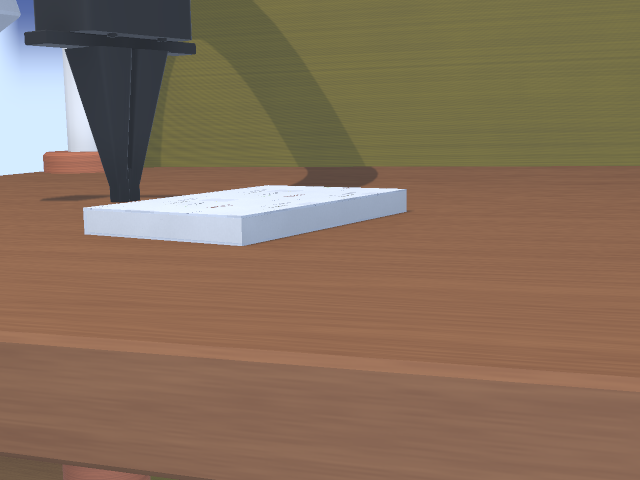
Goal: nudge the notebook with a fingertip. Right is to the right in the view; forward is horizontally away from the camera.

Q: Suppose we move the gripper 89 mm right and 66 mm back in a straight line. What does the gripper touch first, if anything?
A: The notebook
